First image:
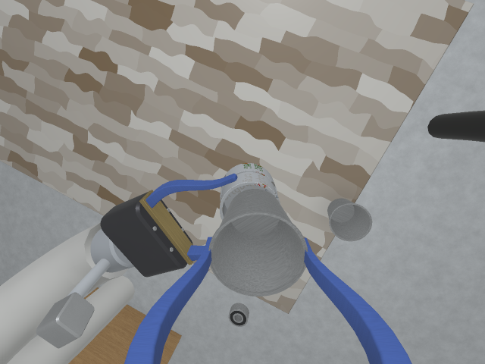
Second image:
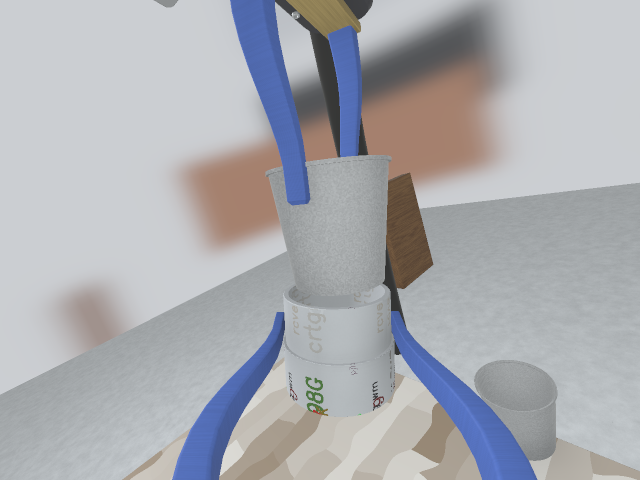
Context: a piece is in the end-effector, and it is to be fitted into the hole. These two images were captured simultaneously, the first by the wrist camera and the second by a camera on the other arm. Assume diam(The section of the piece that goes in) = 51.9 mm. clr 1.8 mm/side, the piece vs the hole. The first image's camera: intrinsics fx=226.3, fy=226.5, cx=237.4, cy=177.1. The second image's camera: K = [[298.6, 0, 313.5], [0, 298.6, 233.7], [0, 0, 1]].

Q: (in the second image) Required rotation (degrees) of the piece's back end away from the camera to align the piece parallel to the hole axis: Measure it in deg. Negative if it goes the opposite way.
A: +1

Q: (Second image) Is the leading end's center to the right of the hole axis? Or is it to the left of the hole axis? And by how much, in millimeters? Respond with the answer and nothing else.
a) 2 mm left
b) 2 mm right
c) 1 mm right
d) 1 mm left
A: b

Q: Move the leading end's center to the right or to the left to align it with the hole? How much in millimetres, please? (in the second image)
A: 2 mm left

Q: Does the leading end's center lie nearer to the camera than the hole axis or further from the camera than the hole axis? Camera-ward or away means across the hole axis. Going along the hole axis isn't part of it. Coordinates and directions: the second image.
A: further

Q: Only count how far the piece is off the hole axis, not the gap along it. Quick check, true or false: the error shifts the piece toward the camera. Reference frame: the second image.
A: False

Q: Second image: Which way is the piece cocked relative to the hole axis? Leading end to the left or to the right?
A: right

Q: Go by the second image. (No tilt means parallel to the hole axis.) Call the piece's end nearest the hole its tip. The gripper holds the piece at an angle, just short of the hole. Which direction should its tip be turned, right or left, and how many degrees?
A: Left, 4 degrees

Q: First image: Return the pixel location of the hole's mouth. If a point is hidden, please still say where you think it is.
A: [250, 210]

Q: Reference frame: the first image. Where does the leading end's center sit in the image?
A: [254, 213]

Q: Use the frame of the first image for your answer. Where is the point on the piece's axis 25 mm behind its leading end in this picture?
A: [255, 226]

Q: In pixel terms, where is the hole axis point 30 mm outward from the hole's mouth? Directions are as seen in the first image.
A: [252, 227]

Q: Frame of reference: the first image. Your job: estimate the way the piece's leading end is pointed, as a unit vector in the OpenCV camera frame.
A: [0.04, -0.31, 0.95]

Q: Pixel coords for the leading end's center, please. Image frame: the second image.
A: [339, 280]

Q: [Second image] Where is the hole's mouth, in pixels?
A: [336, 290]

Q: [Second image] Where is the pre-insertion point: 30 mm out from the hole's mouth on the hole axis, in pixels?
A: [333, 239]

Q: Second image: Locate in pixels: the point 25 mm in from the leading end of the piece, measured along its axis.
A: [335, 238]

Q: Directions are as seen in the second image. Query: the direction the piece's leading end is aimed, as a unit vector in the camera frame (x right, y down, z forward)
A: [0.12, 0.99, 0.13]

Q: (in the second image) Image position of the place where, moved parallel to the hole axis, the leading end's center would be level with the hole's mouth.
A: [340, 288]

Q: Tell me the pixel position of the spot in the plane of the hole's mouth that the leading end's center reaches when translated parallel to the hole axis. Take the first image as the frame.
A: [254, 210]

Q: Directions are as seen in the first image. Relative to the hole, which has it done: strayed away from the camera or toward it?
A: away

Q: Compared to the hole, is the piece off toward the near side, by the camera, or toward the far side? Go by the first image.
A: Toward the far side, 1 mm.
